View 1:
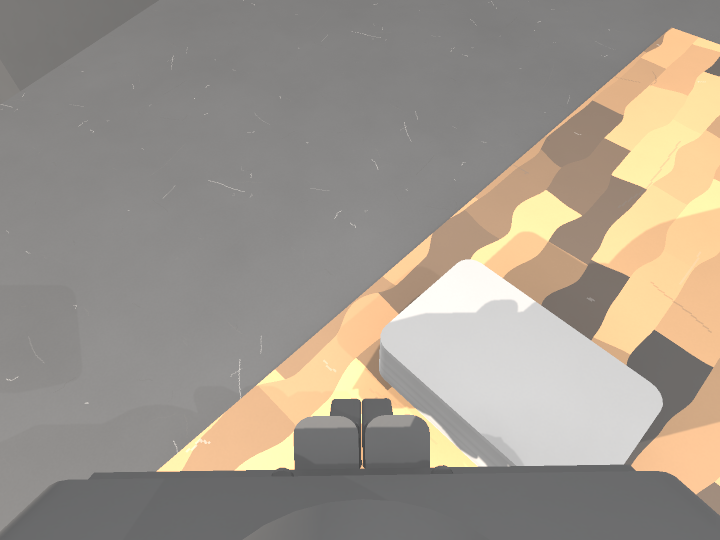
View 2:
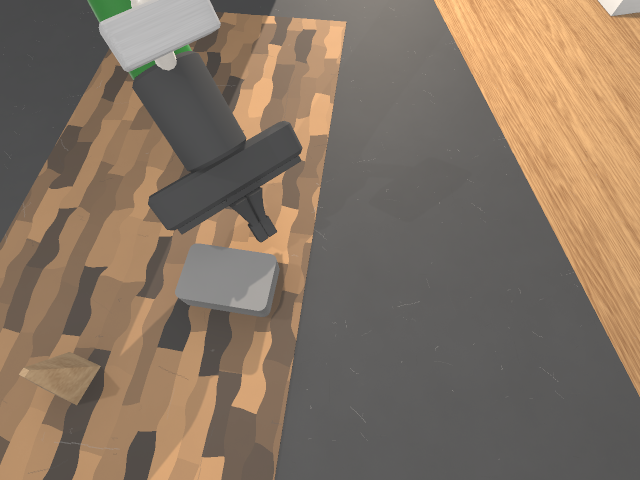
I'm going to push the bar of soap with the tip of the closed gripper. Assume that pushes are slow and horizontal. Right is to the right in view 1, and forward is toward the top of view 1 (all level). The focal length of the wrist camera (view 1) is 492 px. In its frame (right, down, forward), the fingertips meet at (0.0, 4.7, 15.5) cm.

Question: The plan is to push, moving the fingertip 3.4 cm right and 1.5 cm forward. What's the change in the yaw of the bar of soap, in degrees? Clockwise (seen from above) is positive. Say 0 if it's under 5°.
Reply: 12

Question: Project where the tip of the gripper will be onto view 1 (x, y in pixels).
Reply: (462, 373)

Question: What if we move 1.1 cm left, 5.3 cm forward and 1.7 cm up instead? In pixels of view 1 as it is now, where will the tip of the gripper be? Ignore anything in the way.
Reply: (330, 253)

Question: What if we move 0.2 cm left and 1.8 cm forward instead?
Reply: (355, 366)

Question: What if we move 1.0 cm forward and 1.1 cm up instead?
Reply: (361, 374)

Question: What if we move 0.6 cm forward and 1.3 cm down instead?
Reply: (361, 413)
